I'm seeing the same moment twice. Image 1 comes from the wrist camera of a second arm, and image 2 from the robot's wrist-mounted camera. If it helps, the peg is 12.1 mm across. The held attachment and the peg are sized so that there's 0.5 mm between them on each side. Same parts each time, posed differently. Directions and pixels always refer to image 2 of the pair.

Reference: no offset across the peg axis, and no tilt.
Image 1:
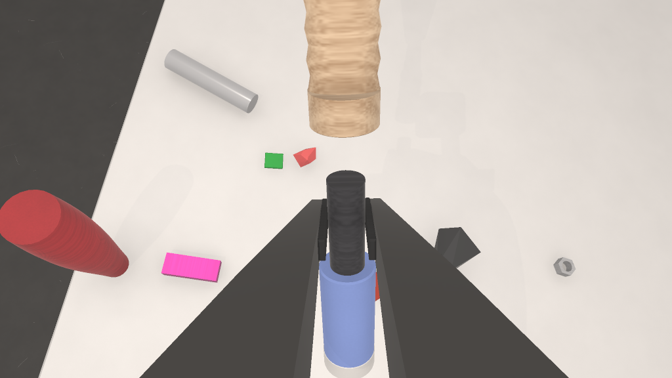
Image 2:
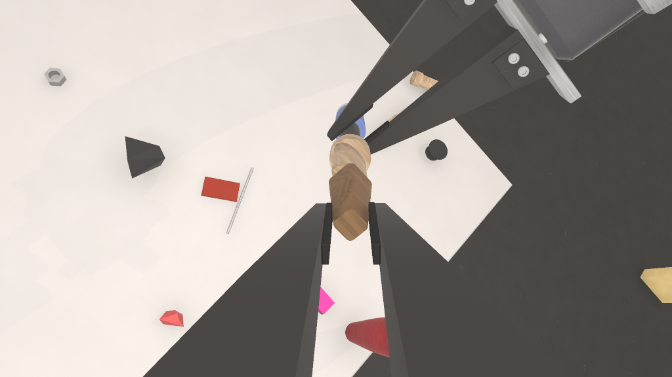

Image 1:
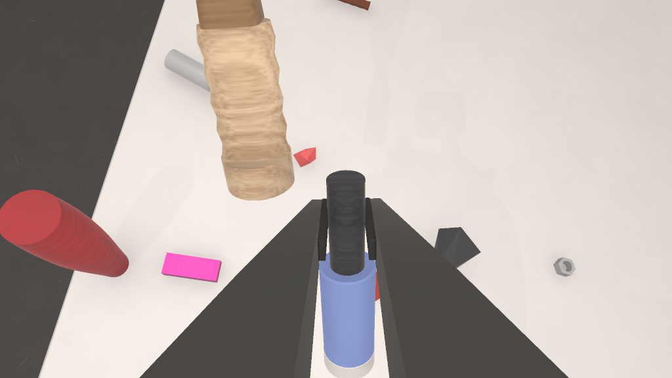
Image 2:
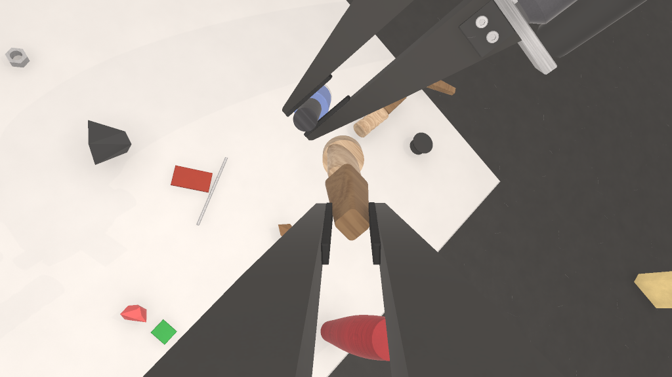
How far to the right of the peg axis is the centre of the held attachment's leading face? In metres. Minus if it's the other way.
0.019

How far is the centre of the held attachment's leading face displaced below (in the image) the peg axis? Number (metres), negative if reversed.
0.018
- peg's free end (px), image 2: (305, 119)
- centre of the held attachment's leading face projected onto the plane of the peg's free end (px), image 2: (342, 154)
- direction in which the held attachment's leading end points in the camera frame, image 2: [-0.02, -0.33, 0.94]
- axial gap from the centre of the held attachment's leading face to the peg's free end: 0.001 m

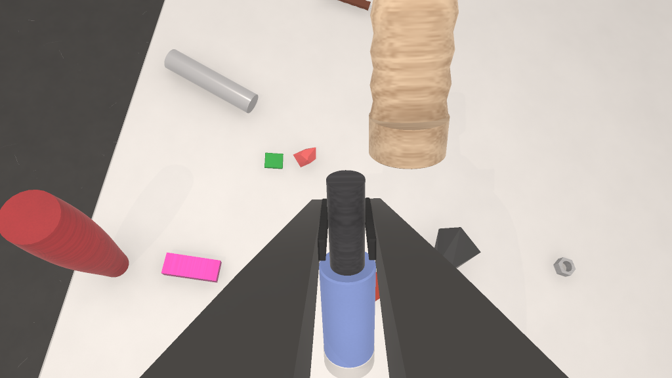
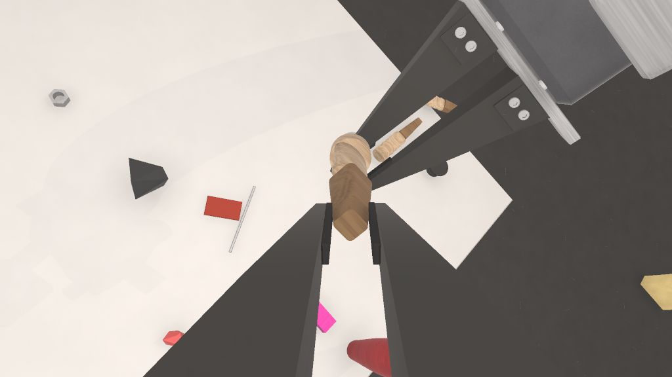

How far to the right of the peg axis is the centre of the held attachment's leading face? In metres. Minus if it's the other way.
-0.001

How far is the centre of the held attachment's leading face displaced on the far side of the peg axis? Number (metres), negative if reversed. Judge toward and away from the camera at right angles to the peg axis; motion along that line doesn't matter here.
-0.020
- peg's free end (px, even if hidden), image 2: (353, 181)
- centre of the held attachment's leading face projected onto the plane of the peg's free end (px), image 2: (350, 145)
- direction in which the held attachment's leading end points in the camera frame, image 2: [0.03, -0.35, 0.94]
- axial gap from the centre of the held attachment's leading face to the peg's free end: 0.014 m

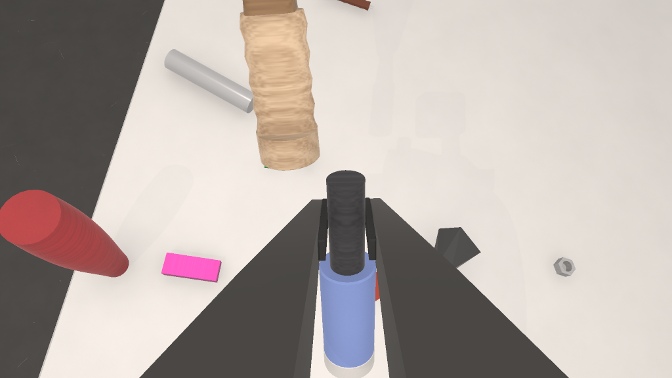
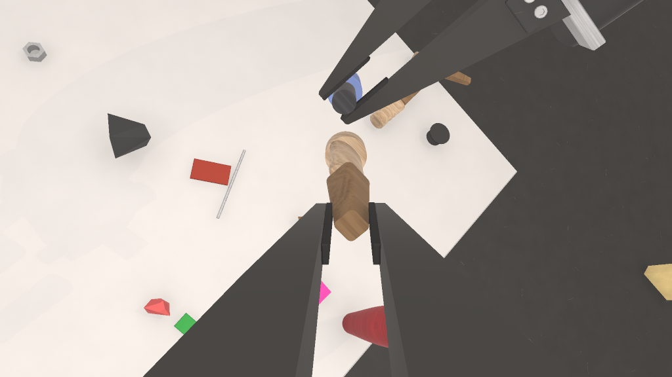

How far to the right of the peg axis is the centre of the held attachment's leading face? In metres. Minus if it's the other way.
0.001

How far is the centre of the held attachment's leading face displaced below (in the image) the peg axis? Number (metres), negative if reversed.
0.024
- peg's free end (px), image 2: (344, 102)
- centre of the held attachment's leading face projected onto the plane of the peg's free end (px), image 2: (345, 150)
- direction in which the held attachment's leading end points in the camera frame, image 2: [0.00, -0.36, 0.93]
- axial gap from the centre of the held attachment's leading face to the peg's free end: 0.000 m

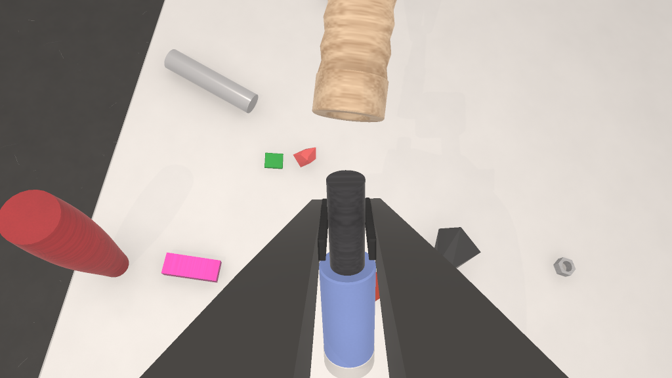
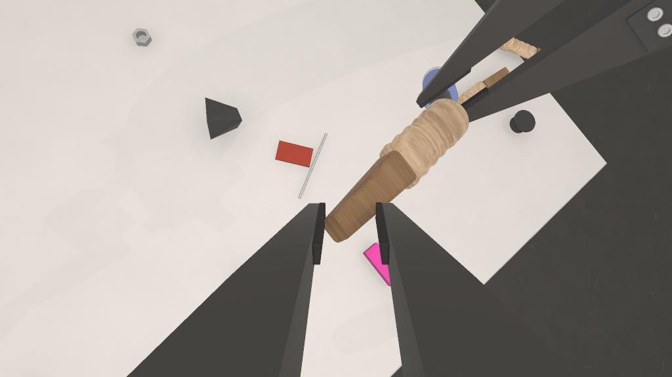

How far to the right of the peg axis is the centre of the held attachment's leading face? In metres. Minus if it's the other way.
0.001

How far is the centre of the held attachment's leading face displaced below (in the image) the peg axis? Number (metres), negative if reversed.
-0.002
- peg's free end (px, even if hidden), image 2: (442, 112)
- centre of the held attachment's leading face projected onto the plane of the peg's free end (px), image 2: (445, 107)
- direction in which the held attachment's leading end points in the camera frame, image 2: [0.59, -0.52, 0.62]
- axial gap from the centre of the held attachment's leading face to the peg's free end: 0.021 m

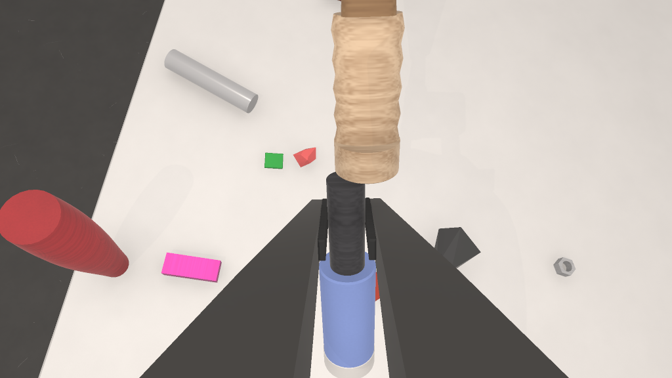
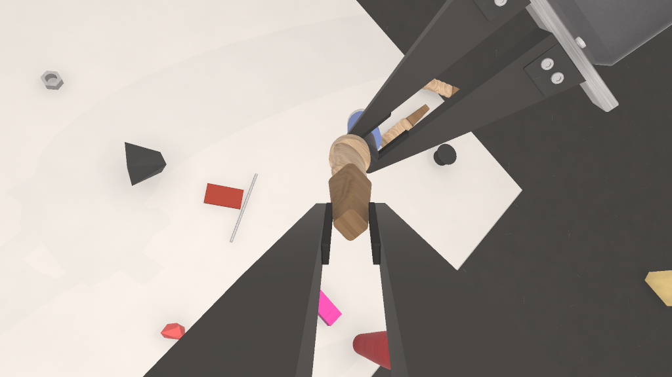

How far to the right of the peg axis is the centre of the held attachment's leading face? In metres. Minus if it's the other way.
-0.009

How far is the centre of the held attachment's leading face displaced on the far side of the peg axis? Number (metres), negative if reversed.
-0.002
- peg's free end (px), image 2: (366, 155)
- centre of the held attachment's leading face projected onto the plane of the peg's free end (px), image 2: (349, 153)
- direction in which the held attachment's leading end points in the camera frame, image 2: [0.03, -0.34, 0.94]
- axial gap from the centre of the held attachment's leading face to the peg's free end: 0.001 m
